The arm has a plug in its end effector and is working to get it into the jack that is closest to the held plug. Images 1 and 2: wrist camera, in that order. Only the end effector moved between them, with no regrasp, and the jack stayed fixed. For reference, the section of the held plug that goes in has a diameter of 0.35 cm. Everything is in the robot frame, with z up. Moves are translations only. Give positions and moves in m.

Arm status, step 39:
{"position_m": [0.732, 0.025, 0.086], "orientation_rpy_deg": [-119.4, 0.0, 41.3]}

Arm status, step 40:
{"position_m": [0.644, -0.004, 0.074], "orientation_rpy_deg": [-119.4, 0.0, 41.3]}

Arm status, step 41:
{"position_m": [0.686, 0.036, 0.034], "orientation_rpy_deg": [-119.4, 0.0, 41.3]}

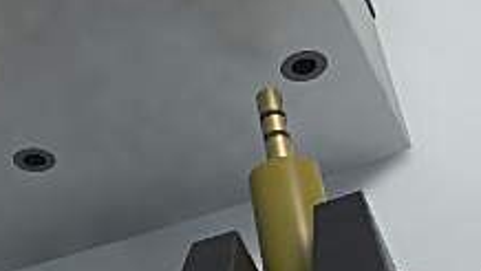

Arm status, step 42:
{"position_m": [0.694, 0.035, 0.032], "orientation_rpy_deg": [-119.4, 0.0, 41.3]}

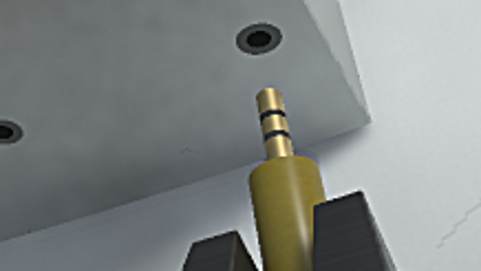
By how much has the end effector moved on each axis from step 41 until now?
[0.008, -0.001, -0.002]

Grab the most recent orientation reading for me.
[-119.4, 0.0, 41.3]
